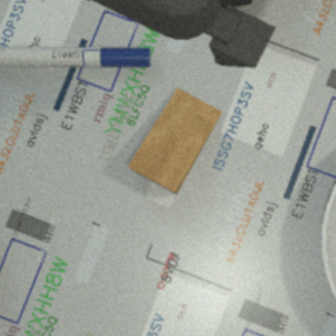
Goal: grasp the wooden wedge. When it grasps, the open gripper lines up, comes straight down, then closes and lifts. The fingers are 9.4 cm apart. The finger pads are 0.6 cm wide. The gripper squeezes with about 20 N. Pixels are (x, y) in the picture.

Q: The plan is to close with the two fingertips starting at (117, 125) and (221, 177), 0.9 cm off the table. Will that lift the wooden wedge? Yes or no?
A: Yes
